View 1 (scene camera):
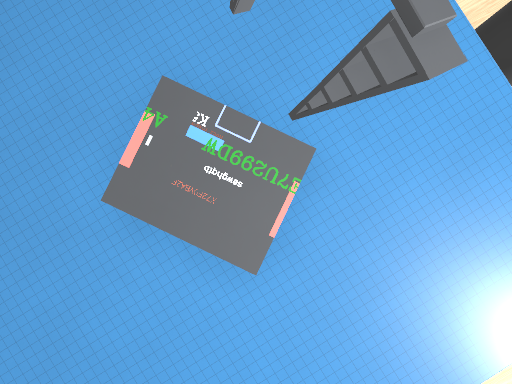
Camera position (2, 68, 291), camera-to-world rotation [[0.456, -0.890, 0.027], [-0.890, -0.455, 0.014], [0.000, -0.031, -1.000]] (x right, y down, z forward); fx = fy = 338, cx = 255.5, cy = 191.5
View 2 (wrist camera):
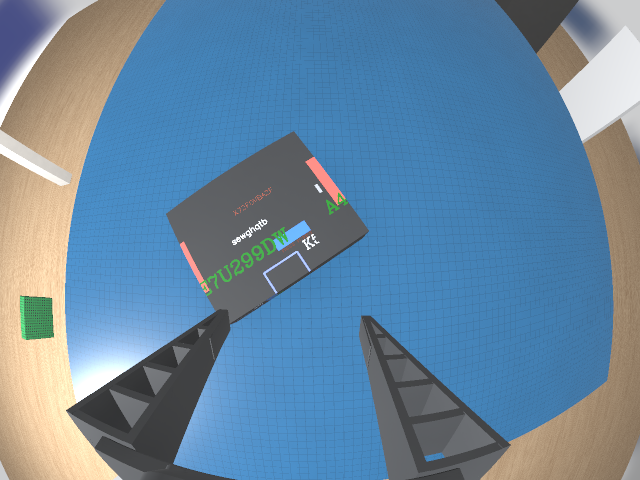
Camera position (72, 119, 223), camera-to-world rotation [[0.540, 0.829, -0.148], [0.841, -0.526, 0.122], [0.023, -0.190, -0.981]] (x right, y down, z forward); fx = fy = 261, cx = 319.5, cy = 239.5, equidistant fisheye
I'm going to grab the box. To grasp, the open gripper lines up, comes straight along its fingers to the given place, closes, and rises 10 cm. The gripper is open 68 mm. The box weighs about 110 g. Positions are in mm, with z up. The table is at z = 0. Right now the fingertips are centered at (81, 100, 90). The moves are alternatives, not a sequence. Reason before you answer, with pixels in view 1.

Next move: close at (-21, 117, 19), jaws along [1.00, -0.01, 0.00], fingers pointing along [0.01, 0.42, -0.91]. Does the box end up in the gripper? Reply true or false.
Open fingertips: (168, 237) and (208, 163)
Their height above the table: 19 mm
Way in: a finger hits the box at (222, 164).
Answer: false

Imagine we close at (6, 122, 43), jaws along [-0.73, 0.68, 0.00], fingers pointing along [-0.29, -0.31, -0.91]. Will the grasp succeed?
Open fingertips: (149, 180) and (236, 148)
Their height above the table: 43 mm
Way in: clear.
Between the pads: nothing. They close 11 mm short of it.
Answer: No.

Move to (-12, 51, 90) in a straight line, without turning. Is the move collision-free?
Path of the gripper's tip: (268, 61) to (271, 237)
Height above the table: 90 mm to 90 mm
Nothing is in the way.
Answer: Yes.
